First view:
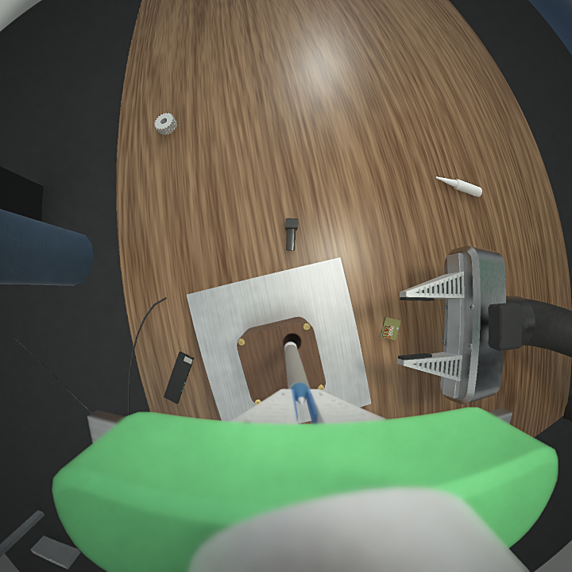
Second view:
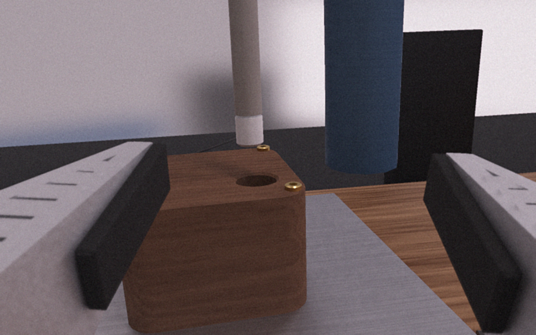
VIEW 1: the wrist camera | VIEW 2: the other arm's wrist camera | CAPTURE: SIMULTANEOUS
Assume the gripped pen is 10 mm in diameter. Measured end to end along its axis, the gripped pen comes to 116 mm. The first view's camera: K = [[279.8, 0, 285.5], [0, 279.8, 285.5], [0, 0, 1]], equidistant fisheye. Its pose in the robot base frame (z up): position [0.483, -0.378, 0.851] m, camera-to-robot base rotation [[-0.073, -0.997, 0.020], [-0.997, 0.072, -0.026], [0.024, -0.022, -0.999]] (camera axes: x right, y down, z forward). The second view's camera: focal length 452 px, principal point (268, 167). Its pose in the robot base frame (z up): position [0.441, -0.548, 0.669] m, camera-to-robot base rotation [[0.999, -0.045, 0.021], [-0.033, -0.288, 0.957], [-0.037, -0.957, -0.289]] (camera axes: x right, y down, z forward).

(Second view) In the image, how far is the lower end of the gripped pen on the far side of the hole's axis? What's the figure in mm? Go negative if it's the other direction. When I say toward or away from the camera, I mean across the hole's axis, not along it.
2
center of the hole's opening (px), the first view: (292, 342)
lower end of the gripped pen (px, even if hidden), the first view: (290, 347)
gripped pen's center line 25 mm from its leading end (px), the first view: (291, 354)
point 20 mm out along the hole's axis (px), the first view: (293, 347)
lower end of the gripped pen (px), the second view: (250, 144)
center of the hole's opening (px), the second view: (256, 179)
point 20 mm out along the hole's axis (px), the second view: (253, 127)
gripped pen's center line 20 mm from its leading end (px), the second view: (247, 90)
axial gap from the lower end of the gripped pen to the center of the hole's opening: 13 mm
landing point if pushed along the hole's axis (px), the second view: (251, 177)
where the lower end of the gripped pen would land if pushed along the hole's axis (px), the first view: (289, 344)
